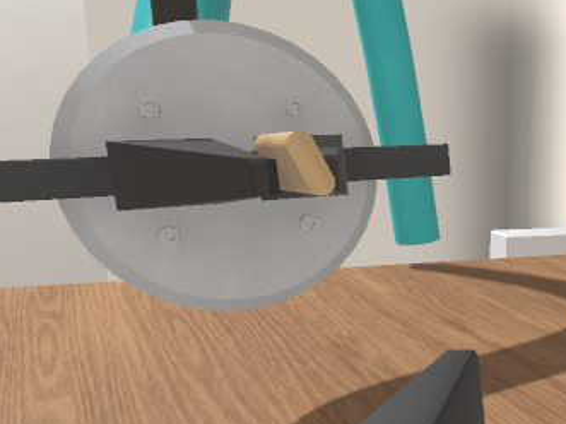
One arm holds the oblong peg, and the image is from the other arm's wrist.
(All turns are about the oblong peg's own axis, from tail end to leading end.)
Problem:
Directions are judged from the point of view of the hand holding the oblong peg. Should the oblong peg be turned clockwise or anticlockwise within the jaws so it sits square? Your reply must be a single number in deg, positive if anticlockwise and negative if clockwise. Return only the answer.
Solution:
21.8

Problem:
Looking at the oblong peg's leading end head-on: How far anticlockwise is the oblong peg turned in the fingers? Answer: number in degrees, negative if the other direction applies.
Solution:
21.8

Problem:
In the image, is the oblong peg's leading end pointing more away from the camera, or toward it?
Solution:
Toward

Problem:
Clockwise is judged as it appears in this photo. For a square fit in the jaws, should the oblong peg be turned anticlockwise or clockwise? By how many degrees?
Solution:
21.8° clockwise

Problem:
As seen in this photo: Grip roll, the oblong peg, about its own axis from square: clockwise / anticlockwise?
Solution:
Anticlockwise
